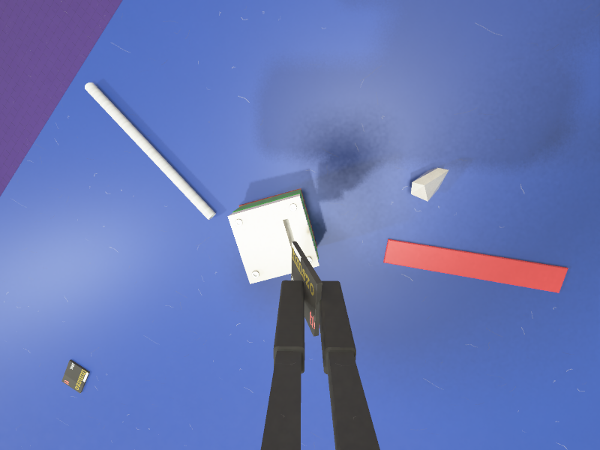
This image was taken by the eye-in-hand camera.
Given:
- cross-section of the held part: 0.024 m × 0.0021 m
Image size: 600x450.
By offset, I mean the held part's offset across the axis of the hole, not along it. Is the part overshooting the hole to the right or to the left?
right
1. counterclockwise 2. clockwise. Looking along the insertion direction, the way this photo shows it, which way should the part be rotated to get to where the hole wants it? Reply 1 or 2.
1
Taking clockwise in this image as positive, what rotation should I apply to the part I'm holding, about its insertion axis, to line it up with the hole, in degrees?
-15°
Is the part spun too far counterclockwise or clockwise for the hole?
Clockwise
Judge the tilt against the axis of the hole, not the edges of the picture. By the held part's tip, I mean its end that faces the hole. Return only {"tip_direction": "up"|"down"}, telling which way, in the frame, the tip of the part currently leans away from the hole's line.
{"tip_direction": "up"}
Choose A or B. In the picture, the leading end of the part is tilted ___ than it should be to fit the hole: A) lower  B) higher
B
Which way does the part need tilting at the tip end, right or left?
Right
